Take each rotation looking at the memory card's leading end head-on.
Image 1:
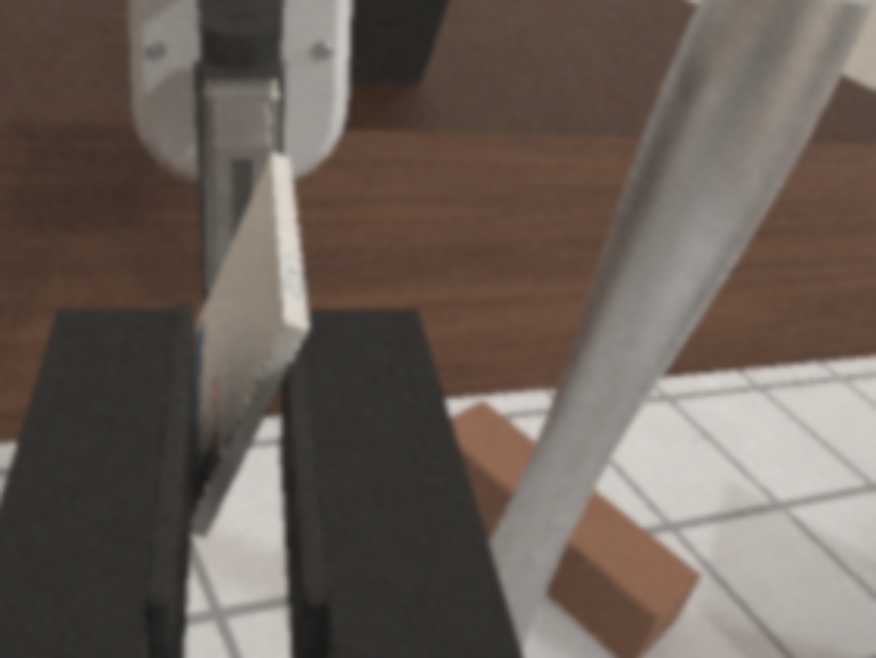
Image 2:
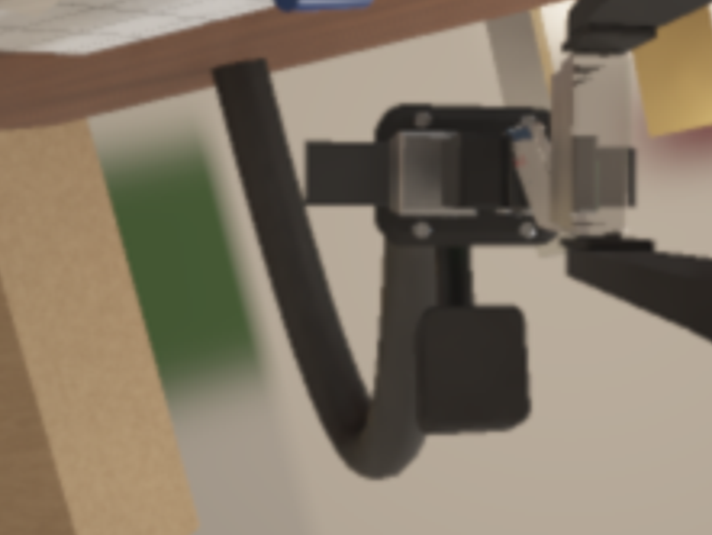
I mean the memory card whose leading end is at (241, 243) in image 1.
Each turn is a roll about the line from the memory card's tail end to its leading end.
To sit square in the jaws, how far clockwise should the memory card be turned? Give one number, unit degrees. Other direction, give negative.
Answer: 21

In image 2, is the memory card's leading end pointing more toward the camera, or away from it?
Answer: toward
